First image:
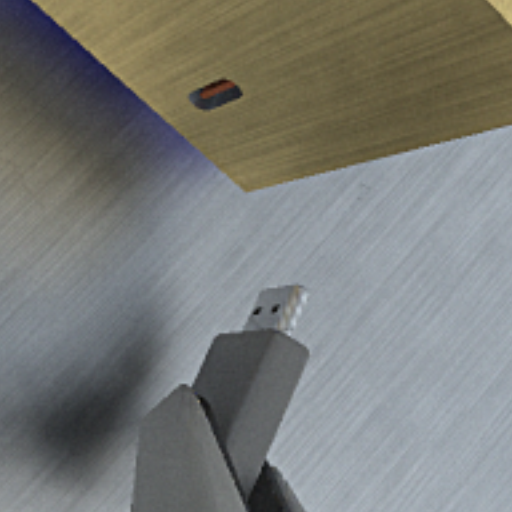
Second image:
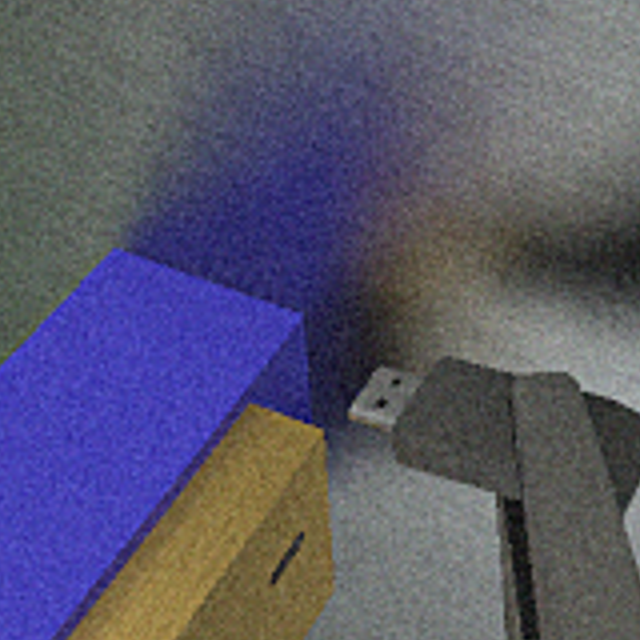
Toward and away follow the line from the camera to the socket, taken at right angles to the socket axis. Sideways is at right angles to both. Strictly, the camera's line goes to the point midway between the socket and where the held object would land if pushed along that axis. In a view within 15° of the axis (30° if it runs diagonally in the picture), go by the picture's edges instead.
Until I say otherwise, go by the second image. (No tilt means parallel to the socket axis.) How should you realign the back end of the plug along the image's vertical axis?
Tilt it down
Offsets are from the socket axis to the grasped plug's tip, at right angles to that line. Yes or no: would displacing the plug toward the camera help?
No
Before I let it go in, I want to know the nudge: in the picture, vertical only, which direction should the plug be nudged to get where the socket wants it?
Down
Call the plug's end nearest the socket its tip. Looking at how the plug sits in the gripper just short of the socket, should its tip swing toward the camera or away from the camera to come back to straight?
Its tip should swing 7° toward the camera.
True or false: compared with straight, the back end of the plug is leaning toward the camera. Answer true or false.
true
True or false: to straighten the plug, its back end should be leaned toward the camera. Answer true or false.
false
